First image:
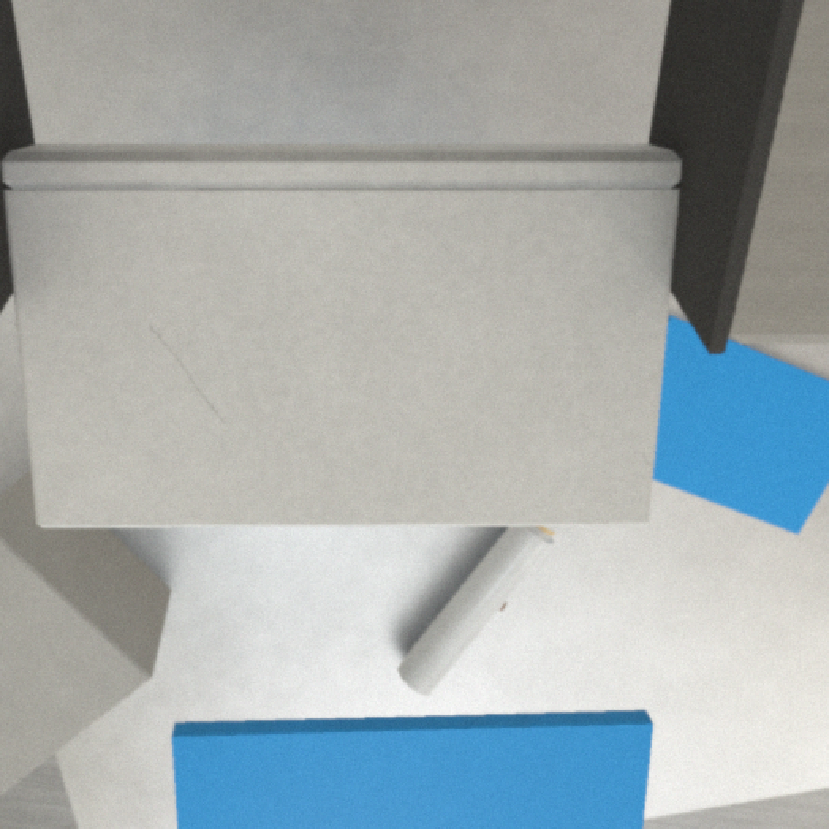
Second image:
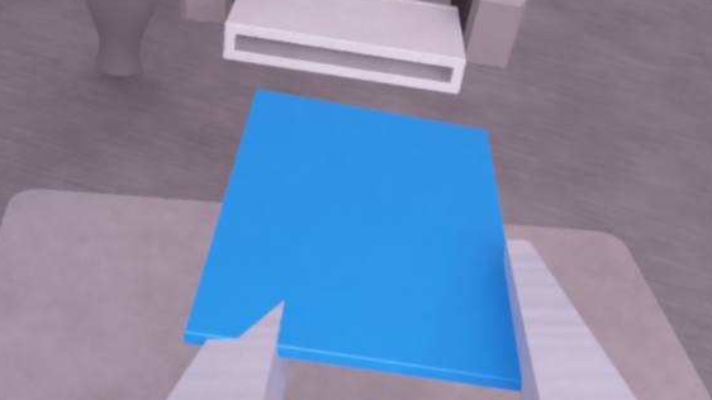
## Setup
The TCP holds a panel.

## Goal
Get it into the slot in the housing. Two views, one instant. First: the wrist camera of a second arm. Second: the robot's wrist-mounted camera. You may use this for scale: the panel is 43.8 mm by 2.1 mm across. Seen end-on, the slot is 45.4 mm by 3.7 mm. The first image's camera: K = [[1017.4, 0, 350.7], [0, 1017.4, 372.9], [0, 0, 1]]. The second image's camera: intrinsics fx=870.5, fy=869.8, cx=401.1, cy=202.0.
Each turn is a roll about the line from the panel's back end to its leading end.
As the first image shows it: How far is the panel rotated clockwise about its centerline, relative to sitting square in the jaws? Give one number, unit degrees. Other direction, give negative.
-11.6
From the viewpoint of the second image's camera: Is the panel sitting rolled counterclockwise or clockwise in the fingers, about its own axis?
Clockwise
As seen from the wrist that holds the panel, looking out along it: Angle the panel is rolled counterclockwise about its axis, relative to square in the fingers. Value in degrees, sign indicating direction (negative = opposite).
-11.6
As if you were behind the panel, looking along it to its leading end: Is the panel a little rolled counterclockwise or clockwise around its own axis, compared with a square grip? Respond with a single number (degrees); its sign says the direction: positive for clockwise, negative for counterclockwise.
11.6
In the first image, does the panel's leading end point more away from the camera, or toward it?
Toward
